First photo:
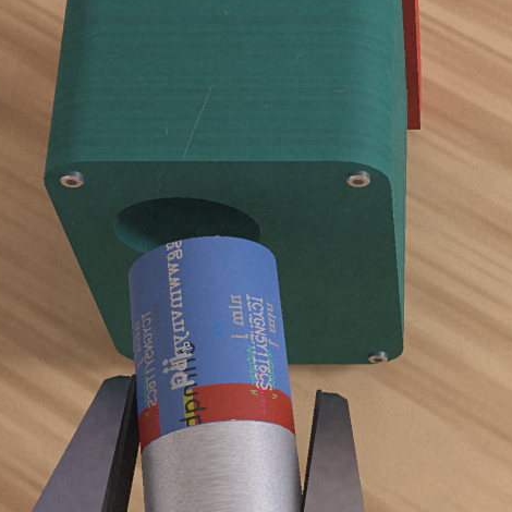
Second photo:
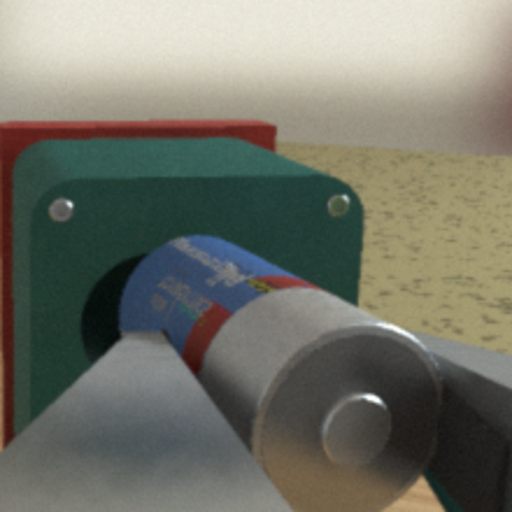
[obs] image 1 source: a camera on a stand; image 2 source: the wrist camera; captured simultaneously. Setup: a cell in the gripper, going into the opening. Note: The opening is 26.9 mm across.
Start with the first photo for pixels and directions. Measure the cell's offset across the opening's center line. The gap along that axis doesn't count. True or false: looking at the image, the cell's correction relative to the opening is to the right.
False
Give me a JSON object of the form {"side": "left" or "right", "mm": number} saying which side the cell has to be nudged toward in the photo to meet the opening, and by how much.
{"side": "left", "mm": 3.3}
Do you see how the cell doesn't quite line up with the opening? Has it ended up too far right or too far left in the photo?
It's ended up too far right.
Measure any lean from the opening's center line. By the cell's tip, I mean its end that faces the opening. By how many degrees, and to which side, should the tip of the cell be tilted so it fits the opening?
9° to the right
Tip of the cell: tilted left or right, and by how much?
Left by 9°
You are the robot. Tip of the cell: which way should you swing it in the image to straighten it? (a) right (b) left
a
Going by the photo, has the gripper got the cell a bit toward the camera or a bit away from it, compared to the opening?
A bit toward the camera, 6.4 mm.
